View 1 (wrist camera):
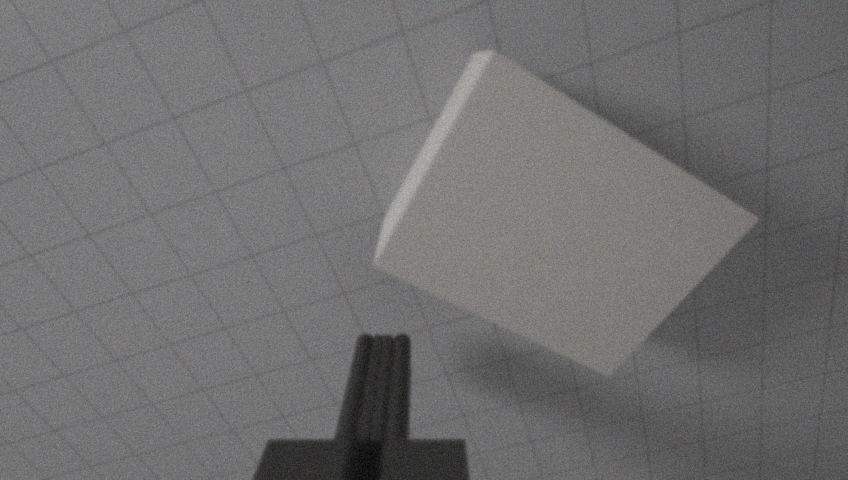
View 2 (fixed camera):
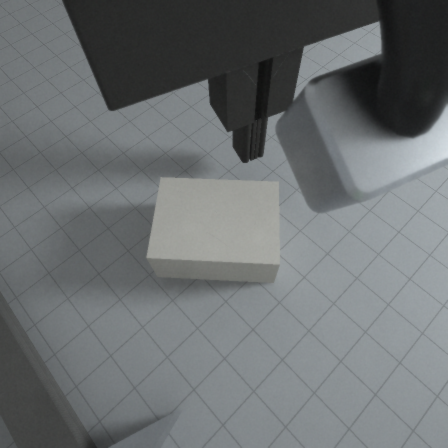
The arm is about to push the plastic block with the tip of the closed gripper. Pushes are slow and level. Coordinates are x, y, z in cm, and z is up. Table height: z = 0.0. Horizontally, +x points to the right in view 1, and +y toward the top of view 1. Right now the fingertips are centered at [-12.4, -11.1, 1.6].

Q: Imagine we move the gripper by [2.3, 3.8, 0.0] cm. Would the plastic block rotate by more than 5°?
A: Yes.

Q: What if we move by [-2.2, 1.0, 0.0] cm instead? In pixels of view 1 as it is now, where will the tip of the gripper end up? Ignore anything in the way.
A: [299, 329]
